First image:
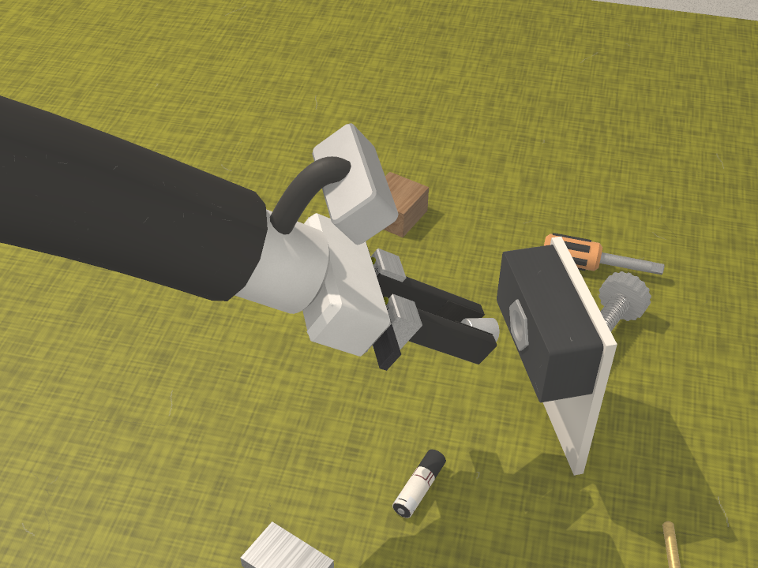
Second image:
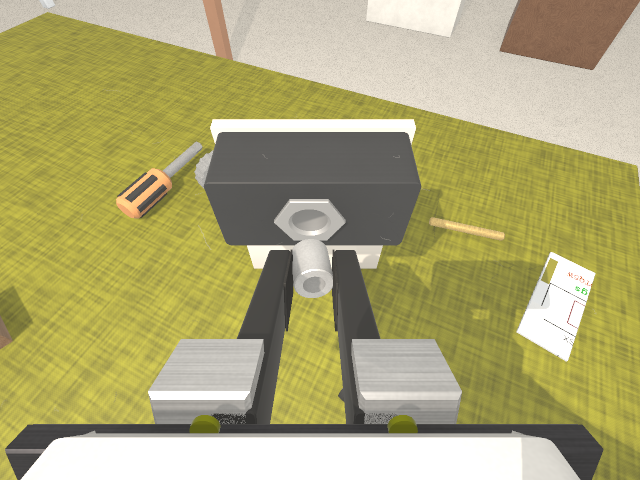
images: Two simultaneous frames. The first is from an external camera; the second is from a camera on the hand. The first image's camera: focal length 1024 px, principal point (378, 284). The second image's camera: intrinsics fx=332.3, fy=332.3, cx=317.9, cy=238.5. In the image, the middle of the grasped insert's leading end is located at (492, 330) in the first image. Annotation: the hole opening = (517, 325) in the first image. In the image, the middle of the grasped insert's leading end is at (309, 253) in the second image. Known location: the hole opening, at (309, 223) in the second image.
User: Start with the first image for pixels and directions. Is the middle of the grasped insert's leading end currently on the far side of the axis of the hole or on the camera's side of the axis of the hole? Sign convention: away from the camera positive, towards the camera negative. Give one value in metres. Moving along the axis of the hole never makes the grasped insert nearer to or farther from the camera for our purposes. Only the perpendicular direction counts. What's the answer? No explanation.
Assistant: +0.001

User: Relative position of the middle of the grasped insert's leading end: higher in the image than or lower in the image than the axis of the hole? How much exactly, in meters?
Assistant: lower, 0.001 m

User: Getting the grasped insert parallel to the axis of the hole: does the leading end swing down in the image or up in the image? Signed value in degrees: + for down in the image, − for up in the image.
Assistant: -6

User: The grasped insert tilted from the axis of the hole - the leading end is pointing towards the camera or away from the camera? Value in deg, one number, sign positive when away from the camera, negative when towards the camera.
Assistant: +17
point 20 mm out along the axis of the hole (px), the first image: (487, 330)
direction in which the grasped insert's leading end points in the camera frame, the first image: [0.90, -0.01, 0.44]
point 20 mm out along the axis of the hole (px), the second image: (309, 258)
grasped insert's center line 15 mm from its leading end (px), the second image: (312, 276)
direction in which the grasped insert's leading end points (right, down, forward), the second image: [-0.12, -0.61, 0.79]
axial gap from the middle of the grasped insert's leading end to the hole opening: 0.017 m
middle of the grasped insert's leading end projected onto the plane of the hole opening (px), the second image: (310, 224)
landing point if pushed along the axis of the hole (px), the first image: (517, 326)
